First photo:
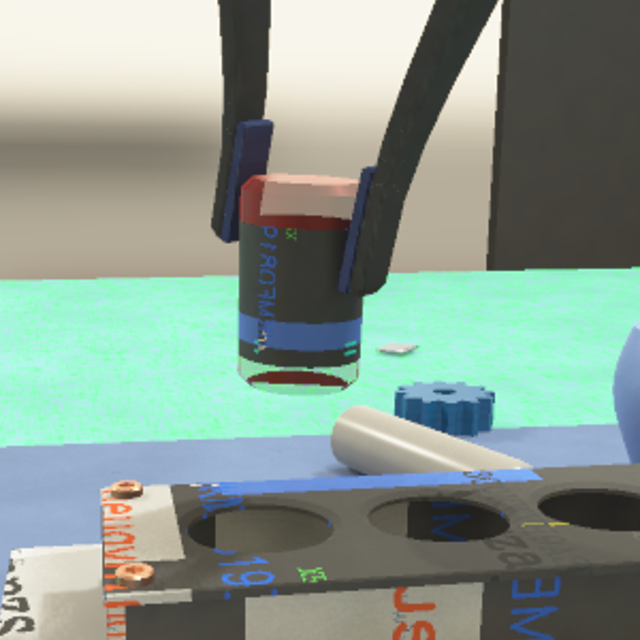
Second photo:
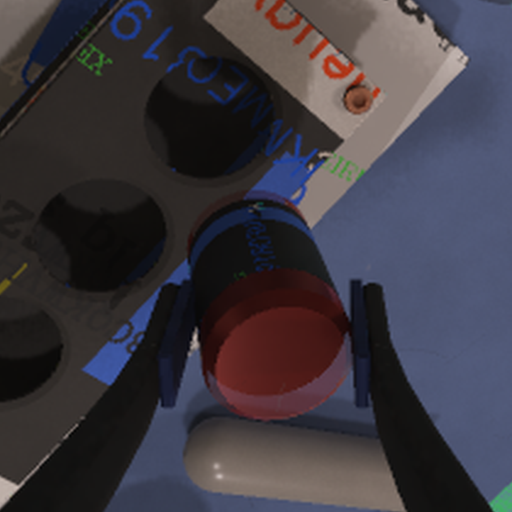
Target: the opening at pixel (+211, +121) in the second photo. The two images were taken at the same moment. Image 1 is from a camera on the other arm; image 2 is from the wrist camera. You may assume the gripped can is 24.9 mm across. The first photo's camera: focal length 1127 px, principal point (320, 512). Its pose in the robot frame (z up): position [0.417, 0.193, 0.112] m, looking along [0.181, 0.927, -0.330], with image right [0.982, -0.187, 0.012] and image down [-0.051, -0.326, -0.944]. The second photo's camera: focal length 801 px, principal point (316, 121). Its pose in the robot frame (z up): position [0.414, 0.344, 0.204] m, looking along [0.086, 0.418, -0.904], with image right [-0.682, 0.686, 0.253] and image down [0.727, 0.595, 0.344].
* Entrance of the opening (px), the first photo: (260, 523)
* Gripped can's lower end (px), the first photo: (297, 382)
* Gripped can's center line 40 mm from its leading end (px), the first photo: (305, 180)
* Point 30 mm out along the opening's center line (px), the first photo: (259, 374)
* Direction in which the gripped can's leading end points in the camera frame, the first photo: [-0.04, 0.93, 0.36]
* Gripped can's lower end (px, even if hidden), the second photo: (248, 241)
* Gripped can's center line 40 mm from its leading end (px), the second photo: (281, 363)
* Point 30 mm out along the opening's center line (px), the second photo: (232, 175)
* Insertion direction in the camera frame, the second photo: [-0.25, -0.34, 0.90]
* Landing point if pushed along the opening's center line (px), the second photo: (229, 189)
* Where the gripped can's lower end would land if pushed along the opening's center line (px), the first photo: (297, 497)
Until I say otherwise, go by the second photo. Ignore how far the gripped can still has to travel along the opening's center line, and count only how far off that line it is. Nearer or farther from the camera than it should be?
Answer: farther
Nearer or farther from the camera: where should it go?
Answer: nearer
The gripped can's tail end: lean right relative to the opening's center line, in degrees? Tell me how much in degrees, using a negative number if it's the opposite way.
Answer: -2
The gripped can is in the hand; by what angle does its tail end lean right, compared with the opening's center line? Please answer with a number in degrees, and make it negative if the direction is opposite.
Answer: -2
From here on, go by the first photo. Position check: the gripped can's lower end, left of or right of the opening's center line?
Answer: Right
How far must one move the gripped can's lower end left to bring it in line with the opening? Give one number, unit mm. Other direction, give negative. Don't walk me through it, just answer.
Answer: 7.5
